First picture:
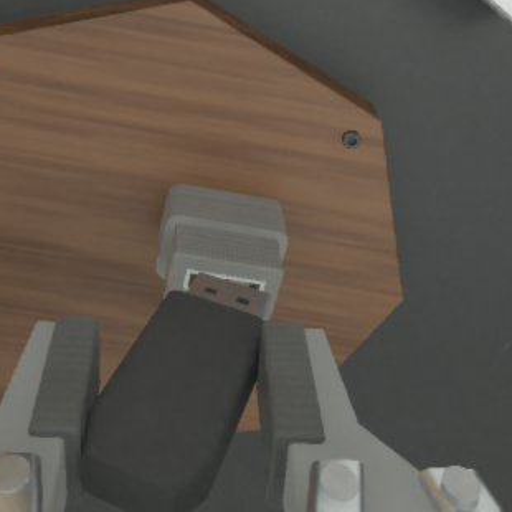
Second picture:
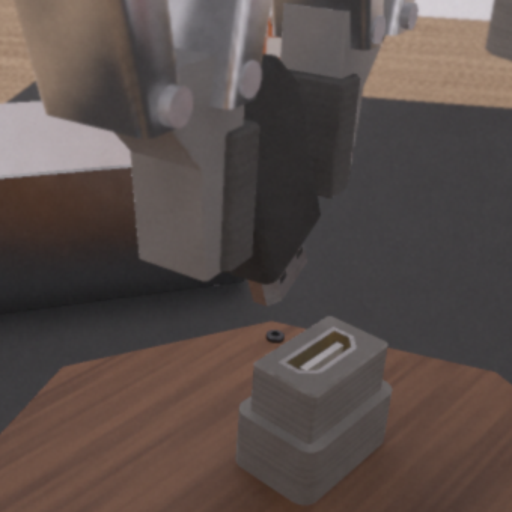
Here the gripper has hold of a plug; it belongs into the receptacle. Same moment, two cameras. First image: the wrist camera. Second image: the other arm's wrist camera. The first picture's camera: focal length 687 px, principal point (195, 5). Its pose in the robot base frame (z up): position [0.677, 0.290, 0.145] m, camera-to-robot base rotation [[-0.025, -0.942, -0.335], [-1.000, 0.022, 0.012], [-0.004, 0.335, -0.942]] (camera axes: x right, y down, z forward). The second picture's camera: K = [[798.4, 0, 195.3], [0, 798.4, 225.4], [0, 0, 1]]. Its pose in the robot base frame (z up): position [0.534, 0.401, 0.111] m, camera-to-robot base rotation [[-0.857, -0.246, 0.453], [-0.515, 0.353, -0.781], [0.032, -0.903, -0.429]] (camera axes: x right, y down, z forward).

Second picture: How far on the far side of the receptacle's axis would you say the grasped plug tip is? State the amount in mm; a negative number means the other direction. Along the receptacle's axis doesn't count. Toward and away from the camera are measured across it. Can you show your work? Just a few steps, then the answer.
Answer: The second picture: tip at (283, 278), receptacle at (322, 352)
The first picture: tip at (233, 291), receptacle at (223, 288)
Let g be the gap along the axis, d the offset away from the second picture's camera, and s the offset to the right in the second picture
s ≈ -8.2 mm
In the second picture it looks 11.9 mm out along the axis: 0.83 g + 0.55 d + 0.02 s = 11.9
In the first picture it looks 2.0 mm across the axis (right is positive): 0.94 d + 0.33 s = 2.0
Solving: g = 11.2 mm, d = 5.0 mm
Final answer: 5.0
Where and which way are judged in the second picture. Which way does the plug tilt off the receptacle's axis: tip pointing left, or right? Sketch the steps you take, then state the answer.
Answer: Tip at (283, 278)
30 mm back along its center line: (254, 147)
If it were straight, that would be at (298, 116)
The difference has a component of 37.7 px left
At about 6.35 px/mm, that's 37.7 / 6.35 = 5.9 mm
Its back end leans asin(5.9 / 30) = 11° that way, so its tip points right
Final answer: Right
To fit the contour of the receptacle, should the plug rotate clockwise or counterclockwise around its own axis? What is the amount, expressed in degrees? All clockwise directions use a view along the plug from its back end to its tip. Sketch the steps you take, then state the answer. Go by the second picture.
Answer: Across its tip, its midline runs from (272, 274) to (294, 281)
Matched to the receptacle, that would run from (273, 273) to (293, 283)
So it's rolled about 9° counterclockwise
Final answer: Clockwise, 9 deg
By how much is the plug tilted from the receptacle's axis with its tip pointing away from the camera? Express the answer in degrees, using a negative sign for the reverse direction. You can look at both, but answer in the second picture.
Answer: 20
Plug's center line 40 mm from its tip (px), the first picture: (134, 475)
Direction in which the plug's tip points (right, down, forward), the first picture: [0.39, -0.26, 0.89]
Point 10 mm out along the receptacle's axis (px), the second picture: (328, 303)
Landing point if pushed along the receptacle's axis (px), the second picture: (278, 331)
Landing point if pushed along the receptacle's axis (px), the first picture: (231, 251)
